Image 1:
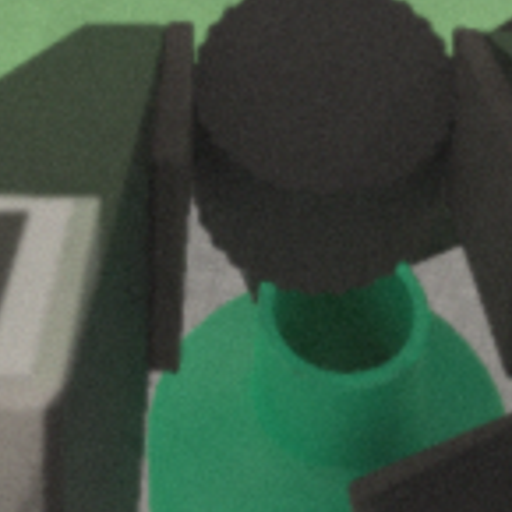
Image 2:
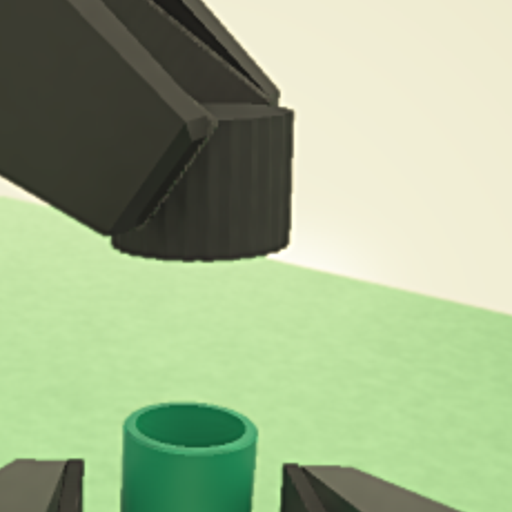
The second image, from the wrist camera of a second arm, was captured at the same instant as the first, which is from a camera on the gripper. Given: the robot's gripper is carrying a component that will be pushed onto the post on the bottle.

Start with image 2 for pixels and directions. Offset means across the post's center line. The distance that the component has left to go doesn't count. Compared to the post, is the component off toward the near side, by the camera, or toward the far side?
Toward the far side, 4.3 mm.
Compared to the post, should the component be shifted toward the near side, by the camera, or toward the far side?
Toward the near side, 4.3 mm.
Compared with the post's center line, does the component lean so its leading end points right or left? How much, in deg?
right, 3 degrees
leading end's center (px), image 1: (315, 184)
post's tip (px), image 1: (343, 309)
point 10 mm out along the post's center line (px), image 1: (350, 253)
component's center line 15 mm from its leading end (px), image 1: (324, 87)
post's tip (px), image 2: (190, 425)
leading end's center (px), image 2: (200, 242)
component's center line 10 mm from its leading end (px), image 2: (200, 162)
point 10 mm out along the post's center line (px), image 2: (194, 352)
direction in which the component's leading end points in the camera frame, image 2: [0.02, 0.94, 0.34]
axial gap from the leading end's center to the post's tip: 23.0 mm
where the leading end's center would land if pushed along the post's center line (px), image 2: (190, 412)
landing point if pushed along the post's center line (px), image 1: (303, 321)
